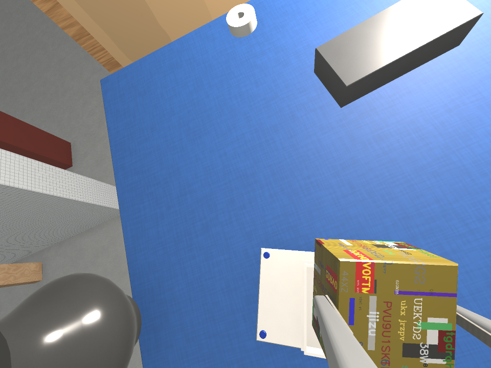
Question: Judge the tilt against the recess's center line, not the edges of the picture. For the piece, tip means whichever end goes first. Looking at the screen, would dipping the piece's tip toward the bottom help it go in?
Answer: Yes
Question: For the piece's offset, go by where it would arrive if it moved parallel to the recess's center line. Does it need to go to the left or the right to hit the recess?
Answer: left
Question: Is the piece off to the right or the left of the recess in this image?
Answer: The right
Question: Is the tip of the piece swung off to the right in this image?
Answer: No.
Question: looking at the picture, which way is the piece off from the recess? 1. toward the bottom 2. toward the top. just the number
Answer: 2
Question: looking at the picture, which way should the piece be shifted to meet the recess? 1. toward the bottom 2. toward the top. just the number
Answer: 1
